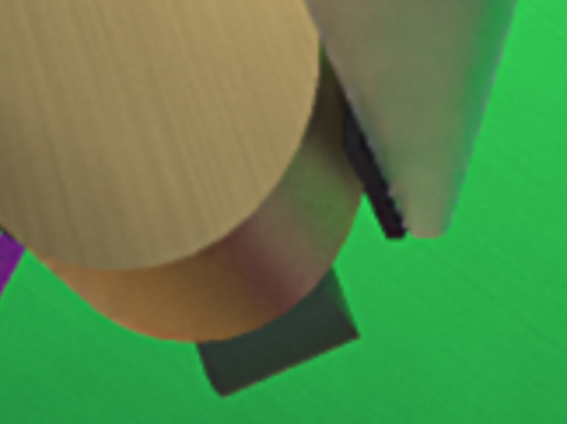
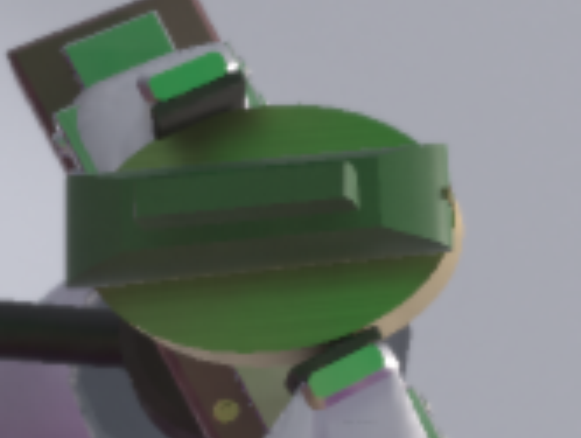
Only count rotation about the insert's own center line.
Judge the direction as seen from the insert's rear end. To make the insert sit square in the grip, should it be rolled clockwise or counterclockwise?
Clockwise
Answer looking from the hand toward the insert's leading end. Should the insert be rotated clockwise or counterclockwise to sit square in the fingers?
Clockwise
